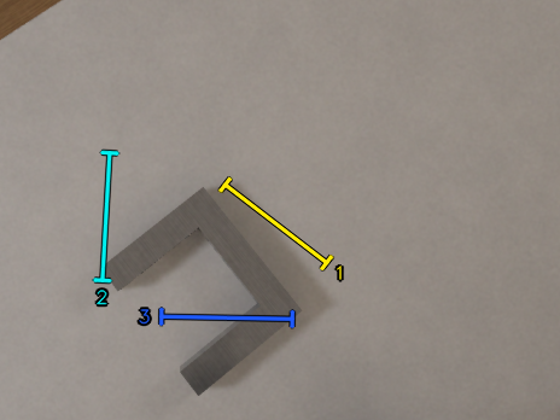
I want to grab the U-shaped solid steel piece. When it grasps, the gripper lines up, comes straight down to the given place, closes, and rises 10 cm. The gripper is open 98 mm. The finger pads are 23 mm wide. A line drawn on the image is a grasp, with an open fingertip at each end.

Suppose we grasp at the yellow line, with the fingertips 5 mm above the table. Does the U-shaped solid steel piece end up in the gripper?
No
